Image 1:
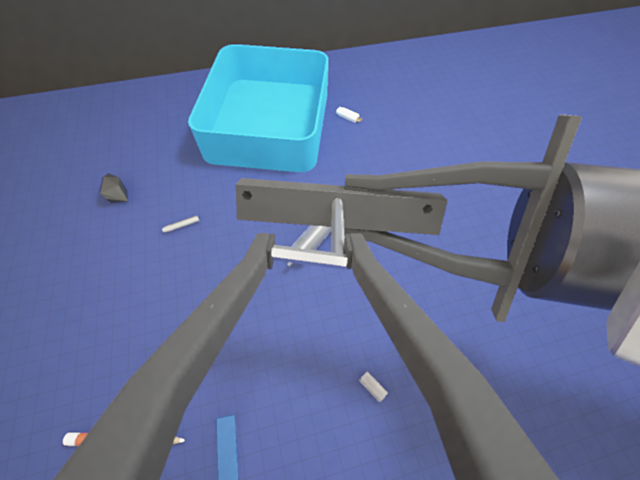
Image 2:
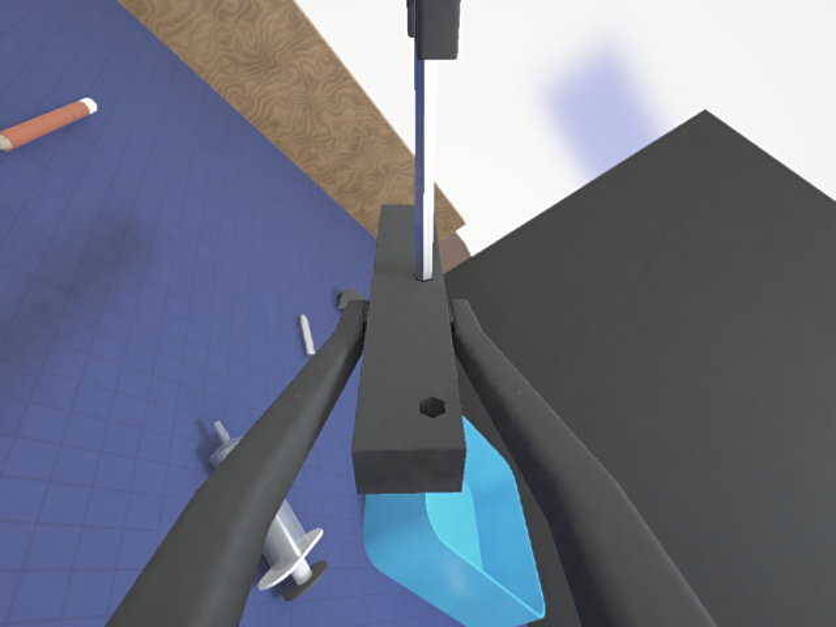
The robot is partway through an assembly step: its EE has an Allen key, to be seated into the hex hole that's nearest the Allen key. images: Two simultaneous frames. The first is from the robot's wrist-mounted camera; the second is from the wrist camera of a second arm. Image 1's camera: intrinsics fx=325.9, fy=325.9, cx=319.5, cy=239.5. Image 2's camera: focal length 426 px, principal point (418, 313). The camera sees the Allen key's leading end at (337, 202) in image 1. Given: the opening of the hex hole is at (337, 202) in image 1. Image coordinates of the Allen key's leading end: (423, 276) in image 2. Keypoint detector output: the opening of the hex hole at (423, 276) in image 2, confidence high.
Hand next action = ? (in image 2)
Roll the Allen key 3 degrees anticlockwise, as seen from its tail end. Then slide it straight in.
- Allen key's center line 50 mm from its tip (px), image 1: (337, 234)
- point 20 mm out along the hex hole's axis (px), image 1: (337, 213)
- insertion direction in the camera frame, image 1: [0.03, -0.41, 0.91]
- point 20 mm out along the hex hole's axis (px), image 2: (424, 220)
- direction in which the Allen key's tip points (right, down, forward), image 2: [0.00, 0.81, 0.58]
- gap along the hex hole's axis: 0.2 mm
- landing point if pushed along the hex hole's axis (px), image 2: (423, 276)
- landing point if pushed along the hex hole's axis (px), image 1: (337, 202)
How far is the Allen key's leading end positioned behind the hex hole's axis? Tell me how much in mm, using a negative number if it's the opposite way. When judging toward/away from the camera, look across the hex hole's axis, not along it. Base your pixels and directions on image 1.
0.0
